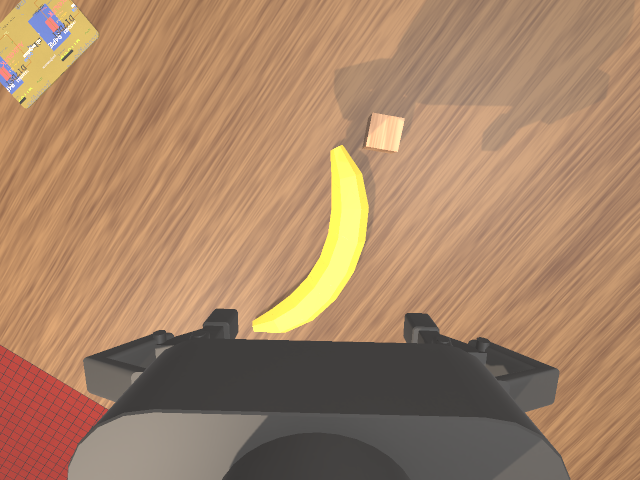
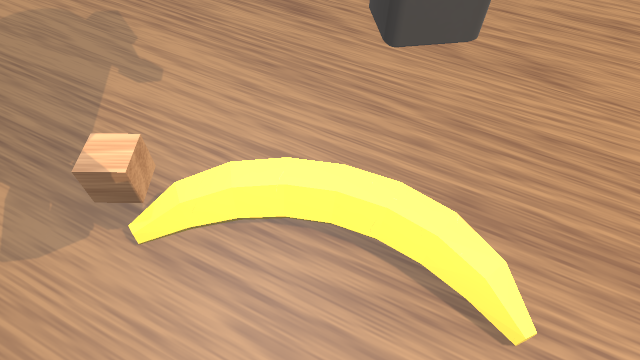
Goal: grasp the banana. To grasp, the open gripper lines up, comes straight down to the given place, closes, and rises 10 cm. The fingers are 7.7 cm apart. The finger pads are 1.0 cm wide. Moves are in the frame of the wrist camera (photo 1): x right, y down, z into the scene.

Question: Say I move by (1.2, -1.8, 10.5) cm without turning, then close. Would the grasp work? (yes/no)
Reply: no
